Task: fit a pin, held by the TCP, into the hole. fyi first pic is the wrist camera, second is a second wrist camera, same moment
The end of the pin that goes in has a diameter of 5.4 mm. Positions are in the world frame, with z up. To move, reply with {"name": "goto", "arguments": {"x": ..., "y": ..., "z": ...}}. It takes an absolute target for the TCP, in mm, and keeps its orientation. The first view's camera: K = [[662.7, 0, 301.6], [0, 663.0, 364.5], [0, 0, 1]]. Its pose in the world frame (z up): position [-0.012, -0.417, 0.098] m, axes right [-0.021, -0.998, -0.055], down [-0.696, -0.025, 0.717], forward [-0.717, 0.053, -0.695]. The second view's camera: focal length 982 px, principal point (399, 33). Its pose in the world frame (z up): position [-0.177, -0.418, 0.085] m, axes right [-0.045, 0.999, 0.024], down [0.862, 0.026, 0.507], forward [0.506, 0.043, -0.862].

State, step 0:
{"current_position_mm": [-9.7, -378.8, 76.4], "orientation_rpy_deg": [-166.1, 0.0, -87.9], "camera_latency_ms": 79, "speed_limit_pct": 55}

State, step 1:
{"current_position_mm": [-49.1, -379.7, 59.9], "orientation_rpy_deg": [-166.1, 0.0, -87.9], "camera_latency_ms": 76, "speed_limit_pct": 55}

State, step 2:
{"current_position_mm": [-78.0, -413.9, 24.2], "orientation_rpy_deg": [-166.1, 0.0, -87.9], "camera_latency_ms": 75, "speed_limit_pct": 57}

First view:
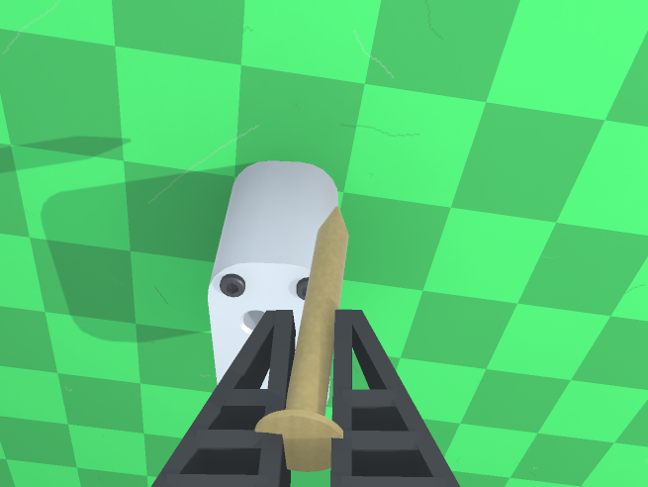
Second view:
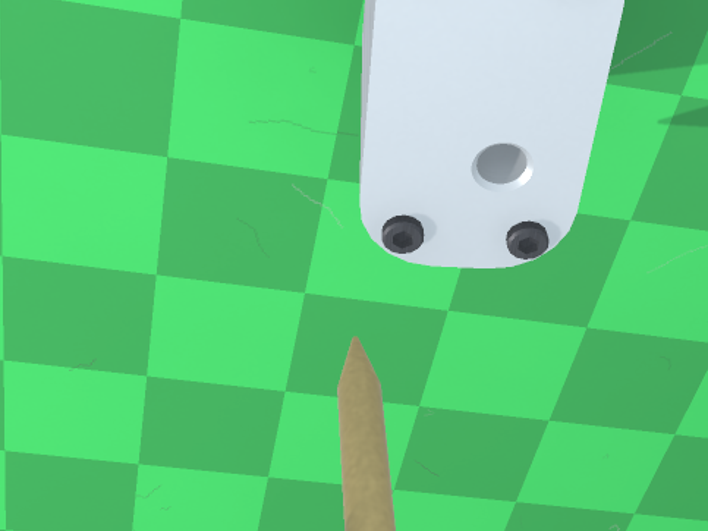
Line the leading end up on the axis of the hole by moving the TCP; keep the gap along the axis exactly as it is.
{"name": "goto", "arguments": {"x": -106.4, "y": -397.4, "z": 24.2}}

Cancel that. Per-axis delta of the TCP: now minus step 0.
[-68.3, -35.1, -52.2]

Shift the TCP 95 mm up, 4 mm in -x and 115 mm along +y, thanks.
{"name": "goto", "arguments": {"x": -82.0, "y": -298.9, "z": 119.2}}
